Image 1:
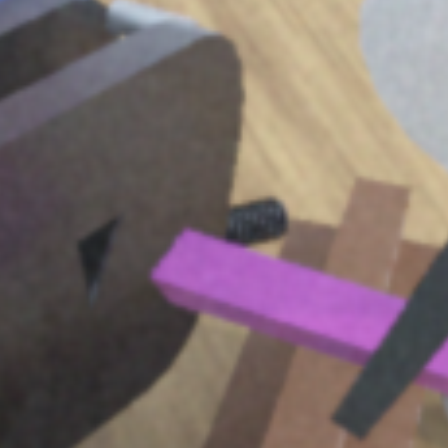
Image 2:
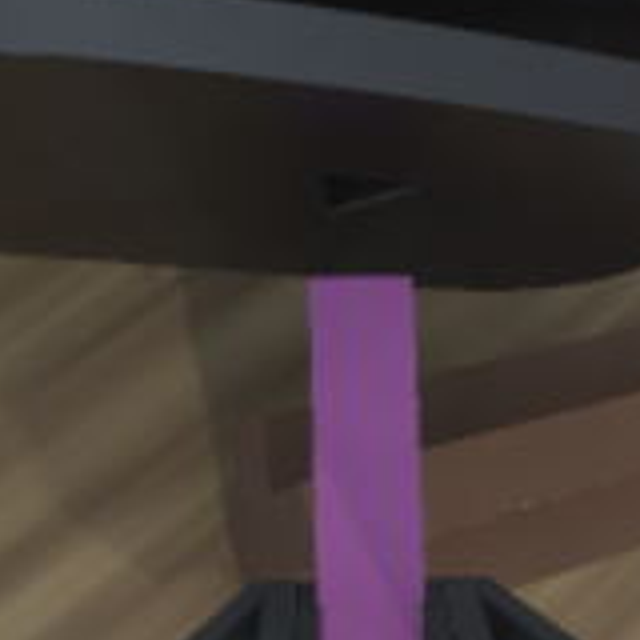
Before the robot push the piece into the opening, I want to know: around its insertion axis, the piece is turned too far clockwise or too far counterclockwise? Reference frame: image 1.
Too far counterclockwise

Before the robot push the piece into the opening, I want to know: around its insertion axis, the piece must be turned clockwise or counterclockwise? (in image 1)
Clockwise

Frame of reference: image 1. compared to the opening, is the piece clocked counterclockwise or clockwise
counterclockwise

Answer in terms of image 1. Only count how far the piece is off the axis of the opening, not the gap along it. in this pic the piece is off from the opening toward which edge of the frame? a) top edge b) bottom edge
a
